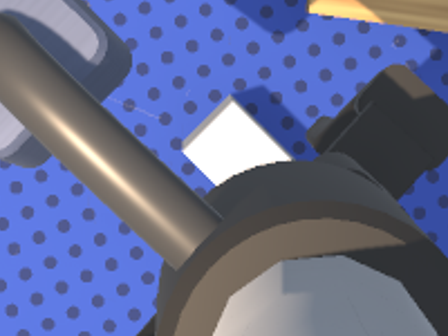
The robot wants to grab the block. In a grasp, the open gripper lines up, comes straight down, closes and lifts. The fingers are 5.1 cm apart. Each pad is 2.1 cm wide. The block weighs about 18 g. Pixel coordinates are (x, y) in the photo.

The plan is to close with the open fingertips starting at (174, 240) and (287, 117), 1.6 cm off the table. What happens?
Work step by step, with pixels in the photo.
Way in: clear.
The fingers overlap it by 1.2 cm from their tips.
Width at the pads: 2.1 cm
Once gripped, the pads press on it head-on.
Weight: about 18 g
Center of mass: (246, 161), 0.0 cm horizontally from the middle of where it's gripped
The pads can hold that.
Answer: It's held firmly, and lifts cleanly.
